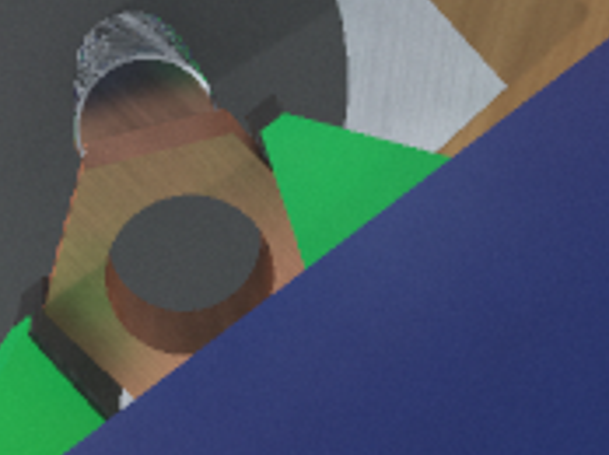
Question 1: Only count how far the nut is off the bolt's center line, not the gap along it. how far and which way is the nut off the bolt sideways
5.9 mm right
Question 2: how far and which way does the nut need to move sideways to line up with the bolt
5.9 mm left
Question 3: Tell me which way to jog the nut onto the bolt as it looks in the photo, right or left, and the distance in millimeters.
Left, 5.9 millimeters
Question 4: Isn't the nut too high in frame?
No
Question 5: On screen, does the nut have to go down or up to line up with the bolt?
Up
